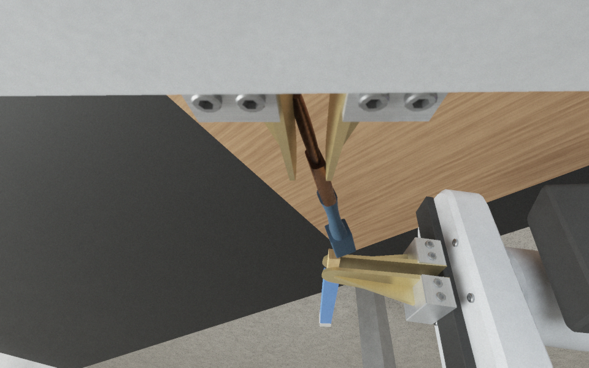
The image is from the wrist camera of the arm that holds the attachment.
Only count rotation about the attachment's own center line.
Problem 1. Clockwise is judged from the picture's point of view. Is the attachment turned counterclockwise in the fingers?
yes
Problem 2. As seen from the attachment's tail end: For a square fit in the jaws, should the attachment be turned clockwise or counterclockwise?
clockwise
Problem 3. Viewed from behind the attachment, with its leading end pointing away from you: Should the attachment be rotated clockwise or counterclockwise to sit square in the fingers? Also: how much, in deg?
clockwise, 17 deg
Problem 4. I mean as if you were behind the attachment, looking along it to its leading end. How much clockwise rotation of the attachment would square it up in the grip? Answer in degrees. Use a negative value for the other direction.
+17
